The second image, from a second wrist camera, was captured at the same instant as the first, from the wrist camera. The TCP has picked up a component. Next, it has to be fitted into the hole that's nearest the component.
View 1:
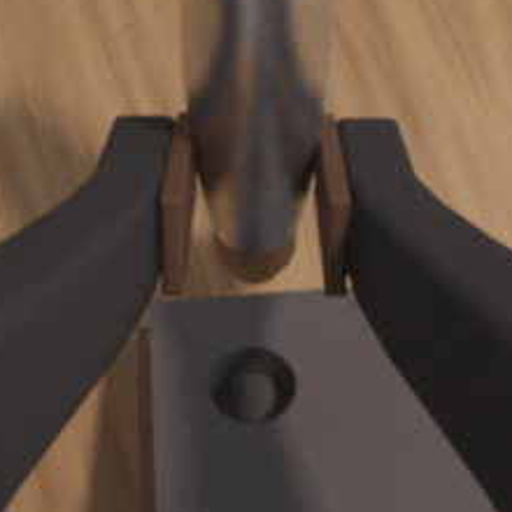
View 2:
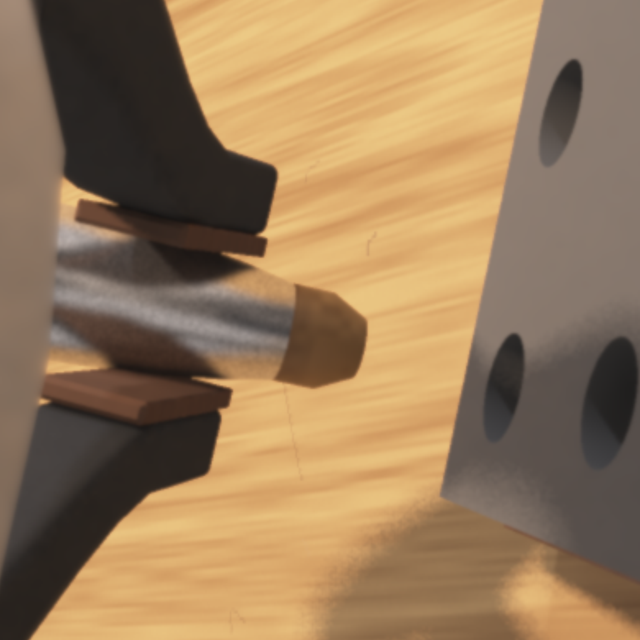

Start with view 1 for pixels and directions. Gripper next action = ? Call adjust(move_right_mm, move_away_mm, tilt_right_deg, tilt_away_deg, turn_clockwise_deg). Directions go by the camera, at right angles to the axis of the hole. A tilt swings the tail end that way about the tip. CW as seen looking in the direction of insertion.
adjust(-0.1, -8.5, 0, 0, 0)
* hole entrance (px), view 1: [252, 384]
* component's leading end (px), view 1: [254, 264]
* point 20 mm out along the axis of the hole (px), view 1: [253, 286]
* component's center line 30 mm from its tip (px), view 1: [256, 83]
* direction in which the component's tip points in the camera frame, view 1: [-0.01, 0.72, 0.69]
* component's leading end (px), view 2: [358, 348]
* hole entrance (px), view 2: [503, 387]
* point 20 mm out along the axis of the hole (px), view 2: [310, 345]
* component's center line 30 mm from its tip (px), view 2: [66, 284]
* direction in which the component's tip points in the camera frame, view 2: [0.94, 0.21, 0.25]
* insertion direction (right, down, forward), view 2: [0.94, 0.21, 0.25]
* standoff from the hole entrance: 13.5 mm
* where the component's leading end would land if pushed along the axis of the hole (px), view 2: [480, 374]
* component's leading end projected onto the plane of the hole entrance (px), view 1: [253, 328]
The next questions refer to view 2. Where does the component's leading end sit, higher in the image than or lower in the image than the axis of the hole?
higher
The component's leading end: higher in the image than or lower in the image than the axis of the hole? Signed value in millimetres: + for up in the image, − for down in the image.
+0.8
